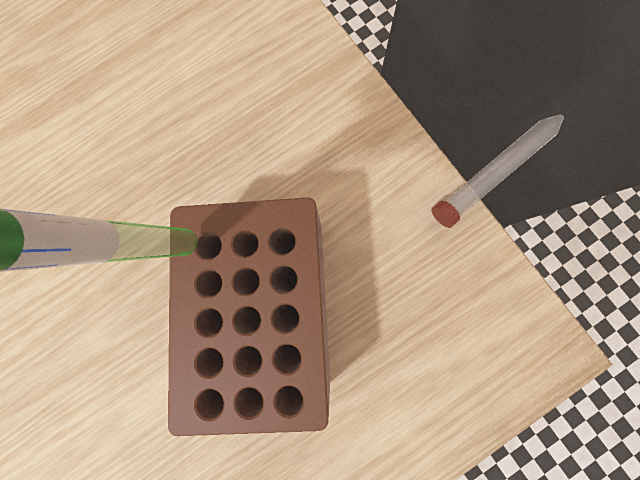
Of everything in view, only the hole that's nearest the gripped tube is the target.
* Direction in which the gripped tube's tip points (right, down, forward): [0.01, 0.01, 1.00]
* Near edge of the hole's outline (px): (220, 248)
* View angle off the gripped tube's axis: 25 degrees
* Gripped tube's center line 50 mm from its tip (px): (98, 241)

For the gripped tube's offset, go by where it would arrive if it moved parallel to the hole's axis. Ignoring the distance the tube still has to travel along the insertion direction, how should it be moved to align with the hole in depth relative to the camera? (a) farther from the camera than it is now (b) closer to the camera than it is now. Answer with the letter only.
b

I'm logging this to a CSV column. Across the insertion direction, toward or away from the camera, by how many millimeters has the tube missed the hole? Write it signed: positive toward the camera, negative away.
-5.0
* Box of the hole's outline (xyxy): [195, 232, 221, 258]

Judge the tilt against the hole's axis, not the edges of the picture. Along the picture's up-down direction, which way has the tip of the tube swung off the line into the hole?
Upward

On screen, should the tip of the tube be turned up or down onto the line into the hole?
down
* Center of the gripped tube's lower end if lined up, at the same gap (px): (196, 242)
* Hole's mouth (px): (208, 245)

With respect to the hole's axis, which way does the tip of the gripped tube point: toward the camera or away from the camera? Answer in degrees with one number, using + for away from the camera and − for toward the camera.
4

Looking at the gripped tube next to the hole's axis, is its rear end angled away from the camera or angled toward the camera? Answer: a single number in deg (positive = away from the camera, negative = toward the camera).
-4
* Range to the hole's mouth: 15.1 cm
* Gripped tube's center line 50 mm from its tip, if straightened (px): (93, 219)
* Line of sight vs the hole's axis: 24 degrees
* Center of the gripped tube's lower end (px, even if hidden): (185, 242)
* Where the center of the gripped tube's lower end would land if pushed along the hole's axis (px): (197, 245)
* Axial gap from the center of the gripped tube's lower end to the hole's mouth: 0.0120 m
